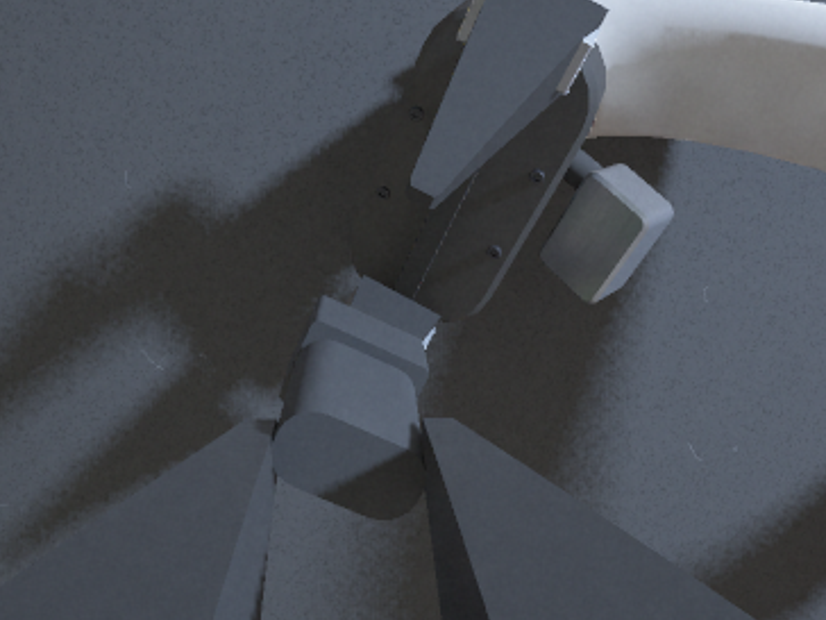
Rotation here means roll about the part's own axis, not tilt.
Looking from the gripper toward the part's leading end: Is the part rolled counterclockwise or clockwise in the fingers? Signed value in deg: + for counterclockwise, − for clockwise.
-25

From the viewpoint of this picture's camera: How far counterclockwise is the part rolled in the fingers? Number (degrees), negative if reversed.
-25

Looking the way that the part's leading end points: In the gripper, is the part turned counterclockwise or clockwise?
clockwise

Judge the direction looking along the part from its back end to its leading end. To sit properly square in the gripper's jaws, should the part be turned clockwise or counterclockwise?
counterclockwise
